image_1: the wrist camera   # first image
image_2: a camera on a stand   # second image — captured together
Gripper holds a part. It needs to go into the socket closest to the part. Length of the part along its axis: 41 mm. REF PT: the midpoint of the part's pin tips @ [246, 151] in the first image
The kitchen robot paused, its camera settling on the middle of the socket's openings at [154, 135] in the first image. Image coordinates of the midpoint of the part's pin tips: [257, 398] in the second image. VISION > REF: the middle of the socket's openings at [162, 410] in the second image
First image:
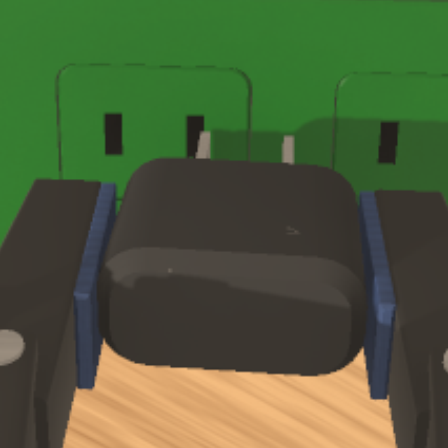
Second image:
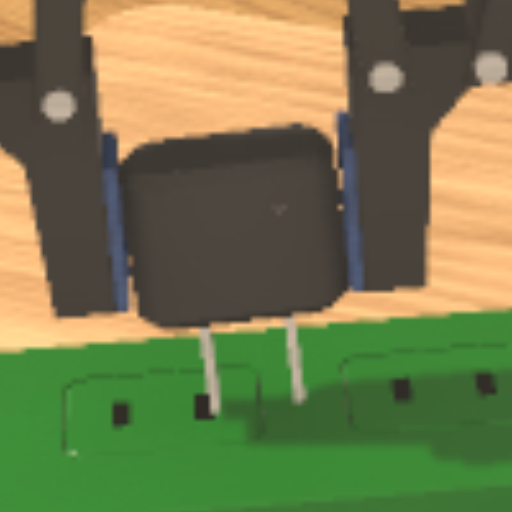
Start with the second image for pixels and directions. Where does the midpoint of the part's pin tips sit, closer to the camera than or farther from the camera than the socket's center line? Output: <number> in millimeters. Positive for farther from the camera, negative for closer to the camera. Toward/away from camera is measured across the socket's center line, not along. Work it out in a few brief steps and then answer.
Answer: The second image: tip at [257, 398], socket at [162, 410]
The first image: tip at [246, 151], socket at [154, 135]
Let g be the gap along the axis, d the offset away from the second image's camera, and s the offset to the right in the second image
s ≈ 14.5 mm
In the second image it looks 0.3 mm out along the axis: 0.87 g + 0.49 d - 0.01 s = 0.3
In the first image it looks -0.1 mm out along the axis: 0.51 g - 0.85 d - 0.15 s = -0.1
Solving: g = 1.4 mm, d = -1.6 mm
Final answer: -1.6
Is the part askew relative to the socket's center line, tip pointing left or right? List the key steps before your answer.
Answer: Tip at [257, 398]
30 mm back along its center line: [233, 218]
If it were straight, that would be at [242, 221]
The difference has a component of 8.6 px left
At about 6.77 px/mm, that's 8.6 / 6.77 = 1.3 mm
Its tail end leans asin(1.3 / 30) = 2° that way, so its tip points right
Final answer: right
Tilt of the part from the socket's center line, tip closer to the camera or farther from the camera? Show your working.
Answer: Tip at [257, 398]
30 mm back along its center line: [233, 218]
If it were straight, that would be at [242, 221]
The difference has a component of 3.9 px farther from the camera
At about 3.03 px/mm, that's 3.9 / 3.03 = 1.3 mm
Its tail end leans asin(1.3 / 30) = 2° that way, so its tip points closer to the camera
Final answer: closer
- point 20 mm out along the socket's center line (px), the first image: [140, 209]
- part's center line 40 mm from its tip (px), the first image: [229, 316]
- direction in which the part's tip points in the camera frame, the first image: [0.07, -0.32, 0.94]
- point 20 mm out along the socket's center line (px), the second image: [151, 293]
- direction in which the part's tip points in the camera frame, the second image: [0.12, 0.92, 0.36]
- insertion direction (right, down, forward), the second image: [0.08, 0.91, 0.40]
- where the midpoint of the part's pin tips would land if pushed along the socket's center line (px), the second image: [258, 406]
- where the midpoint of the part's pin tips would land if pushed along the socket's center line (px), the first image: [246, 146]
